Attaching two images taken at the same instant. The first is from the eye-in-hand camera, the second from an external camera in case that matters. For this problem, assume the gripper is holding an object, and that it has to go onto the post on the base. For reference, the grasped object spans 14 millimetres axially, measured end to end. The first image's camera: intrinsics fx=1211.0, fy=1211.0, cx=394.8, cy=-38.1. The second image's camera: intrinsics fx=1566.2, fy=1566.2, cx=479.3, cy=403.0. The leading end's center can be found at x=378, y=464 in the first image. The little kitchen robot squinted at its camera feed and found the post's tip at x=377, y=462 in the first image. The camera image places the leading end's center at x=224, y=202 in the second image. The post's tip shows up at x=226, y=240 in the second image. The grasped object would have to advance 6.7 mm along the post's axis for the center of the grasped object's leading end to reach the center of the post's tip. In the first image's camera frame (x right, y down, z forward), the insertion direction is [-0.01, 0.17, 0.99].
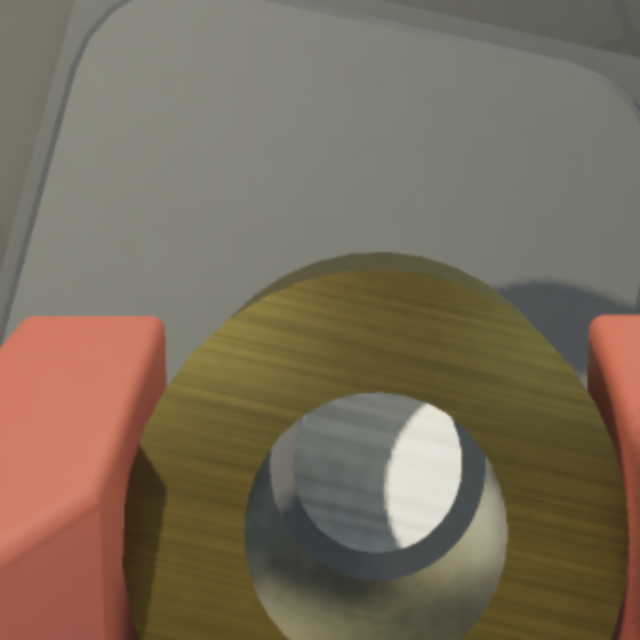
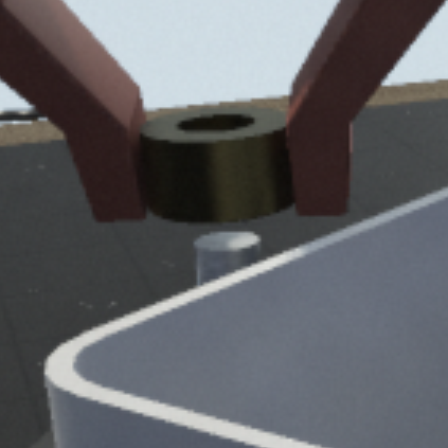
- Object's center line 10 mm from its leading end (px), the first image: x=376, y=507
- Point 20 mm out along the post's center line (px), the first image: x=377, y=551
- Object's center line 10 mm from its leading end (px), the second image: x=218, y=147
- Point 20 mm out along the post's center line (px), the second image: x=216, y=130
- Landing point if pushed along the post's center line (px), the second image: x=227, y=238
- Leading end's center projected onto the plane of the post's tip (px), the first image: x=377, y=441
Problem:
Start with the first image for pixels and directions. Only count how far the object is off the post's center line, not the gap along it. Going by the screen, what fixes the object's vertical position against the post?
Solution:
Bring it lower
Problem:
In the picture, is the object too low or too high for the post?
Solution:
It's too high in the picture.
